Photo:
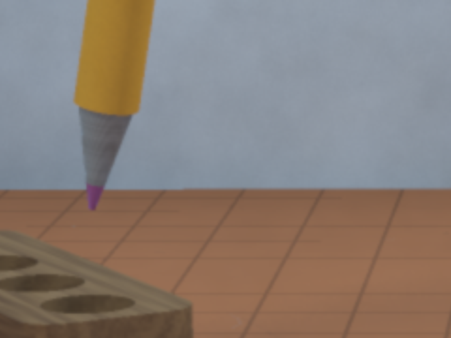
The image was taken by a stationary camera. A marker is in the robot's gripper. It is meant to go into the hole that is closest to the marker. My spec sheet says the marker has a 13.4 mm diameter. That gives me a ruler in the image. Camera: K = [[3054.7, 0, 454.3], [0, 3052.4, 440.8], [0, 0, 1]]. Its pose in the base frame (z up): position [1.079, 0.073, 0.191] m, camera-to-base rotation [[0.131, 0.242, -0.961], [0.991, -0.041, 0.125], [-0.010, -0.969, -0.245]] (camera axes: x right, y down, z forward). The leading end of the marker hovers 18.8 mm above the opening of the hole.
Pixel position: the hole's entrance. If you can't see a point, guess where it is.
(87, 304)
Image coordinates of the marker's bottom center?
(91, 209)
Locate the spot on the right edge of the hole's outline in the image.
(135, 302)
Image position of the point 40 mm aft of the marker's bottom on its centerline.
(118, 18)
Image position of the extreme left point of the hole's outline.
(40, 305)
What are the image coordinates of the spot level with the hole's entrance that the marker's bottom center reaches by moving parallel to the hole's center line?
(95, 299)
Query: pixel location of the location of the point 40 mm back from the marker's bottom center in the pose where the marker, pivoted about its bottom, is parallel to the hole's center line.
(84, 12)
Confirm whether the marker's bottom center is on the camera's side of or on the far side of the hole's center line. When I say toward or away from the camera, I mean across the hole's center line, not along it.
far side
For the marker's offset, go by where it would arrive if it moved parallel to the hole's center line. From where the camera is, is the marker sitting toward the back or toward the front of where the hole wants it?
back
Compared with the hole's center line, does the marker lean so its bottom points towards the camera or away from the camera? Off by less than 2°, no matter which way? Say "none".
away
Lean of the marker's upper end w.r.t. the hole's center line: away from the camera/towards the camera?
towards
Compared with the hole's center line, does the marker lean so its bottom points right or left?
left
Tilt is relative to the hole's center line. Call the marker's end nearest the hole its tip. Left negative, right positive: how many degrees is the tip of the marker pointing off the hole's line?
-10°
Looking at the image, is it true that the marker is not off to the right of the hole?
No
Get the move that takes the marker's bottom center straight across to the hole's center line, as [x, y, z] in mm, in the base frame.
[4.7, -1.7, 0.0]
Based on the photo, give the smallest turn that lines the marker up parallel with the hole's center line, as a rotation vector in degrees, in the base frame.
[10, -7, 0]
